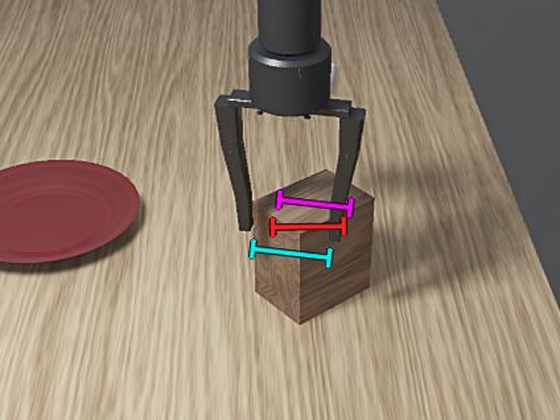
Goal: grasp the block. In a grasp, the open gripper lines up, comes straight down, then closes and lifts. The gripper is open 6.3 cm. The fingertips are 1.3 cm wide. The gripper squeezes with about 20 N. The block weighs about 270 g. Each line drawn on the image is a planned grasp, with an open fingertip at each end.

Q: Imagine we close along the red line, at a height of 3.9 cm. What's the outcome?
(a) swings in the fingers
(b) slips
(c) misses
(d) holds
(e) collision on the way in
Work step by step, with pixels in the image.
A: Open fingertips: [272, 227] and [343, 226]
Way in: clear.
The fingers overlap it by 5.4 cm from their tips.
They meet a corner or a slope.
That's too steep for friction to hold.
Answer: b
